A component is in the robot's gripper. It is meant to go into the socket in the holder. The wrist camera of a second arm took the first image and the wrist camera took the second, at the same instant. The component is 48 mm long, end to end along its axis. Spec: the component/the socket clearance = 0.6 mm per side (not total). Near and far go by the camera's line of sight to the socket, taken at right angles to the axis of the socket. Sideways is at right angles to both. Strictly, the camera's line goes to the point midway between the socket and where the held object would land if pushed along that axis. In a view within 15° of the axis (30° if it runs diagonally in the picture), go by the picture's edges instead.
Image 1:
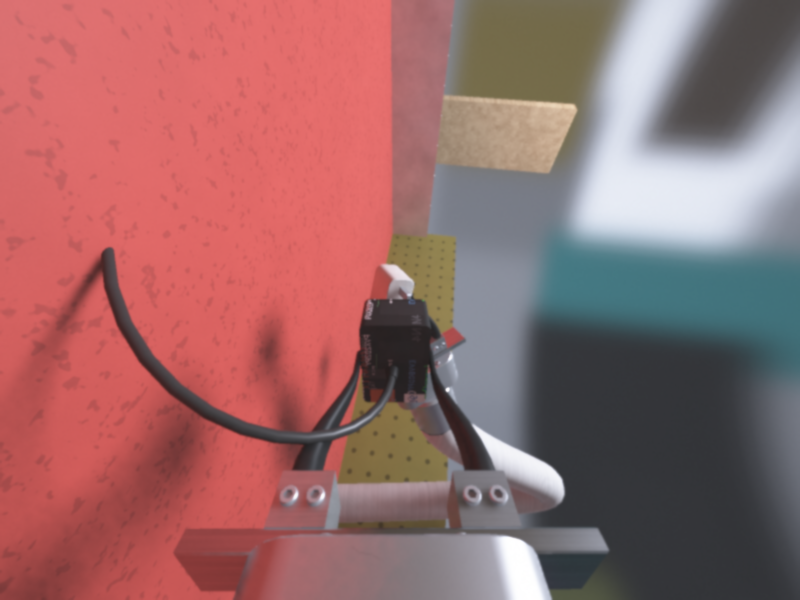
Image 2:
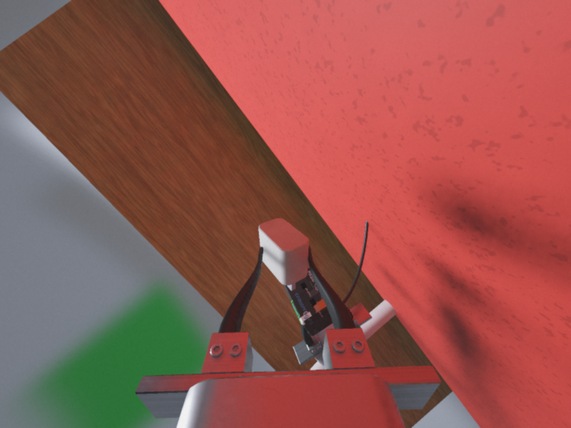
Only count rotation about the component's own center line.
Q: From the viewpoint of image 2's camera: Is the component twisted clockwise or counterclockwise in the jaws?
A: counterclockwise
